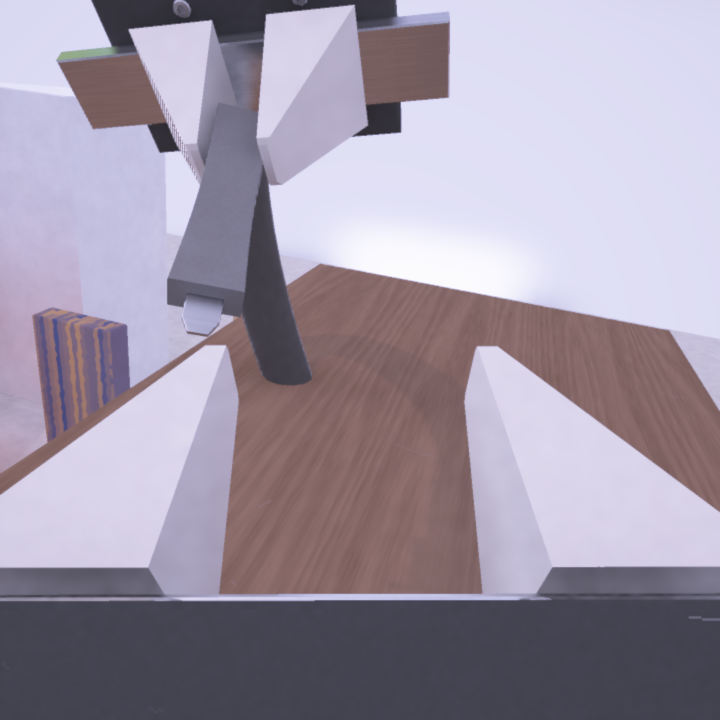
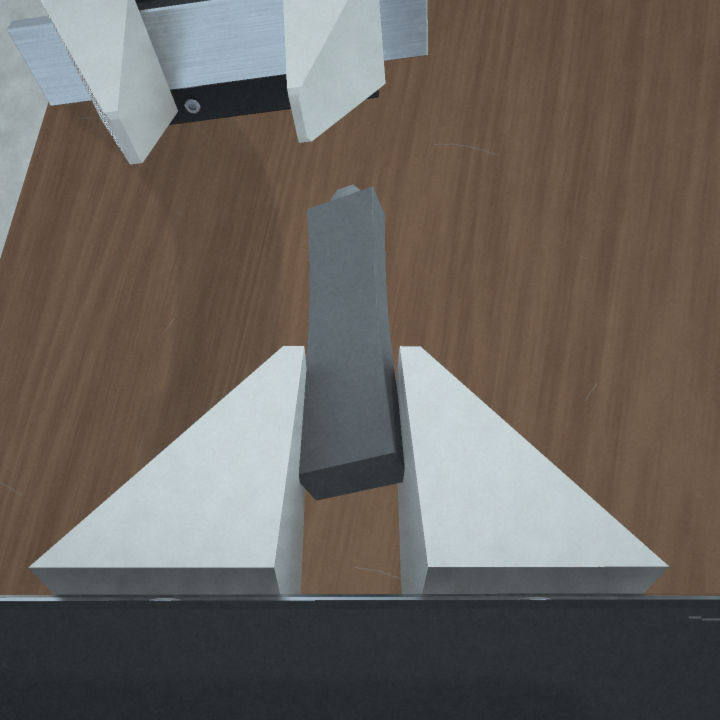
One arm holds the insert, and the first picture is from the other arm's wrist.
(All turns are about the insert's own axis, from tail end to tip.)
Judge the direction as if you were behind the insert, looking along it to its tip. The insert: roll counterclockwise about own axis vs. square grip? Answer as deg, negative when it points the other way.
21.4
